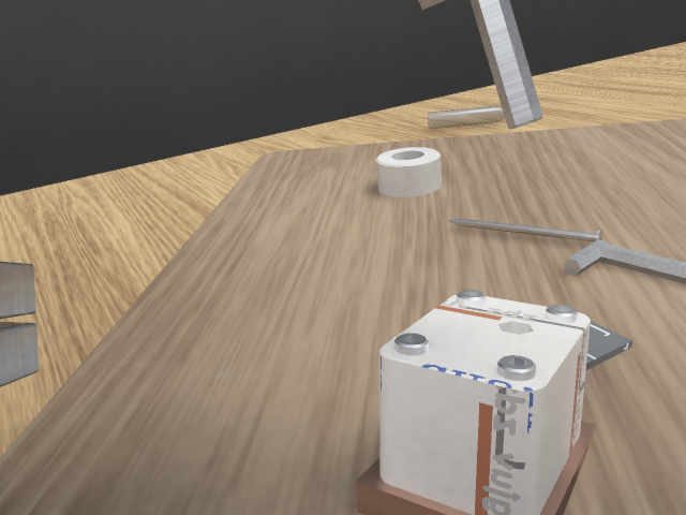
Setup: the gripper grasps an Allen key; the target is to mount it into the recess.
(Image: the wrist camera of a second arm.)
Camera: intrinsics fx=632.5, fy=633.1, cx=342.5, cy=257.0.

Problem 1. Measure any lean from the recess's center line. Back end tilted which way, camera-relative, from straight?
Away from the camera.

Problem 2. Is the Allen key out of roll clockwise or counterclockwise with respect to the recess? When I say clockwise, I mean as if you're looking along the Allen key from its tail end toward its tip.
Counterclockwise

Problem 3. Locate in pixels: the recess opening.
(515, 327)

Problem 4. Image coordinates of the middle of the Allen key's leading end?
(526, 124)

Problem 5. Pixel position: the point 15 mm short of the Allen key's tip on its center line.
(502, 44)

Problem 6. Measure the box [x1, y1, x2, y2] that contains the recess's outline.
[498, 321, 533, 334]

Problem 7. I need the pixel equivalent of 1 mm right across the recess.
5.2

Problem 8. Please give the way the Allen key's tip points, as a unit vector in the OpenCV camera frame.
[0.31, 0.95, 0.09]

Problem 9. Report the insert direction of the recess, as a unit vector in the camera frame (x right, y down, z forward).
[0.02, 0.96, 0.27]

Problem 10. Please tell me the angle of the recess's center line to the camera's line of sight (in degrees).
68

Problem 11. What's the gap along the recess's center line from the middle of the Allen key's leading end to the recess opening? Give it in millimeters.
40 mm

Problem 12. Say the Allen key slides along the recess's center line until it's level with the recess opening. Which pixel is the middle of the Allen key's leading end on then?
(514, 329)
